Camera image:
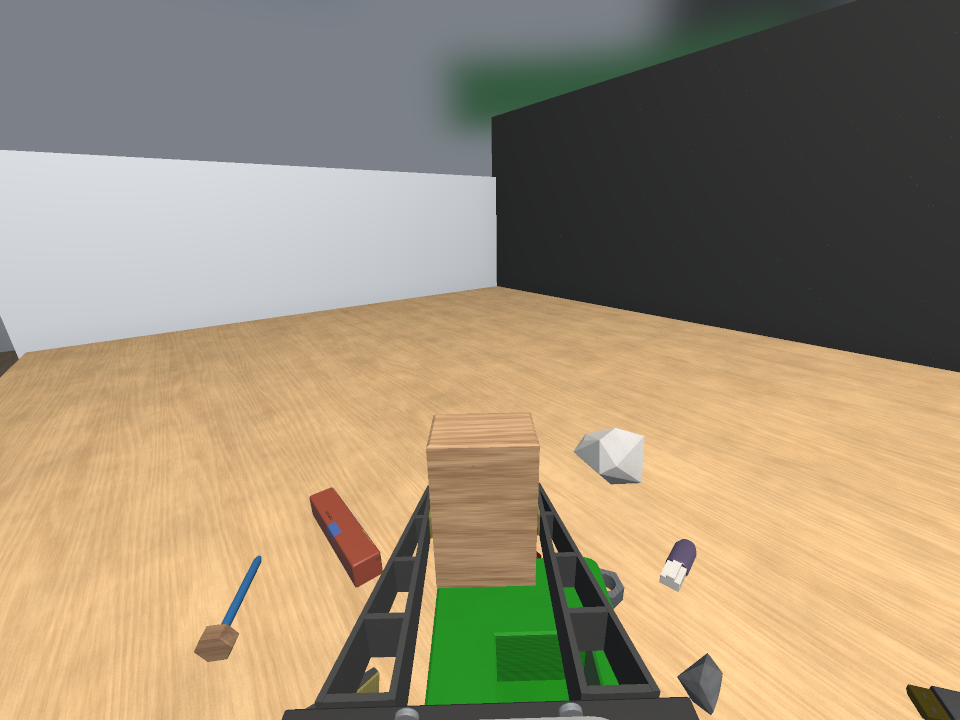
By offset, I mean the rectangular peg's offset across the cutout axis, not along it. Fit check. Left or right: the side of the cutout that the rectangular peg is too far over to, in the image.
Left
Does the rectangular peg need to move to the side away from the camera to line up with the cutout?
No
